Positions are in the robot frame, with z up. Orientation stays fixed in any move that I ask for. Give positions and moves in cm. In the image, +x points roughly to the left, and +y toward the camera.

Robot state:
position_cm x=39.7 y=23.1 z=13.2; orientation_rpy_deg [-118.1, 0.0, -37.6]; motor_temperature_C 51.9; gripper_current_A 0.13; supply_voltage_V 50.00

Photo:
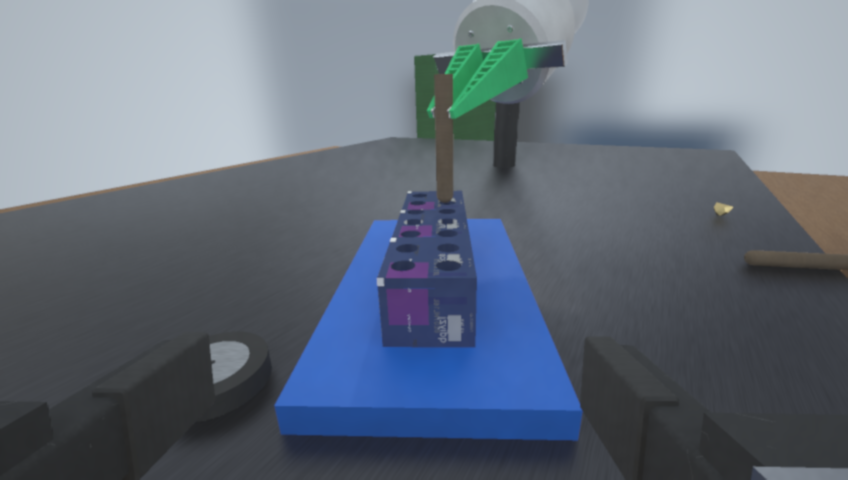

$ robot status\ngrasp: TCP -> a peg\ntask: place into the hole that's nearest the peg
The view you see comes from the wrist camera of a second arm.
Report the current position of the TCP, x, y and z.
x=39.7 y=23.1 z=13.2

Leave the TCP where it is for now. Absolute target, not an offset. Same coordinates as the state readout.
x=39.7 y=23.1 z=13.2

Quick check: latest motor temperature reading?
51.9 C
